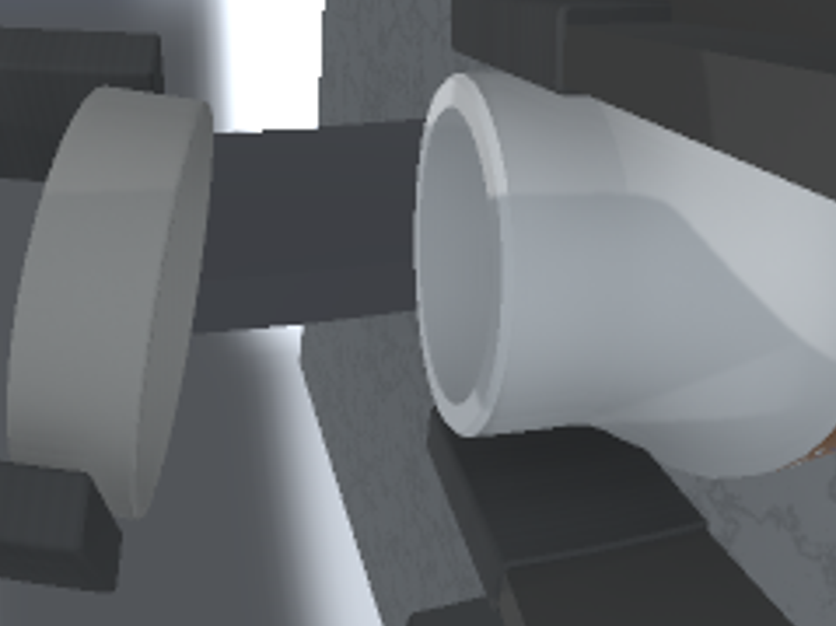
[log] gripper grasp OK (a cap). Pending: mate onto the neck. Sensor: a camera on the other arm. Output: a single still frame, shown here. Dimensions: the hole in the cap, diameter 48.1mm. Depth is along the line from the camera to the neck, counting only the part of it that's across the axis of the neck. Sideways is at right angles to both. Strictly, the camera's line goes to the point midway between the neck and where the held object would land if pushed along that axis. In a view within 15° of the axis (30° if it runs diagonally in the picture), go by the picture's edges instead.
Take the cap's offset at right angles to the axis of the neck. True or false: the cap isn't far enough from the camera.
True
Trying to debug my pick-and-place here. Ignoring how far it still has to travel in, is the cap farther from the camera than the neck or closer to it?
Closer
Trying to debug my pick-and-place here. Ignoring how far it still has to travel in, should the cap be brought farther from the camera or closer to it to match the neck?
Farther
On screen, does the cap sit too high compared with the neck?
No
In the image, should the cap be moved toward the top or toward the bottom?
Top
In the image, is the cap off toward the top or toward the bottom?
Bottom
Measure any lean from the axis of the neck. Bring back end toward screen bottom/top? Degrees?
Toward screen bottom, 8°
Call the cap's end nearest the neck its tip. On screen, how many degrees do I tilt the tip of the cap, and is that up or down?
8°, up
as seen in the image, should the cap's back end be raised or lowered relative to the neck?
it should be lowered.
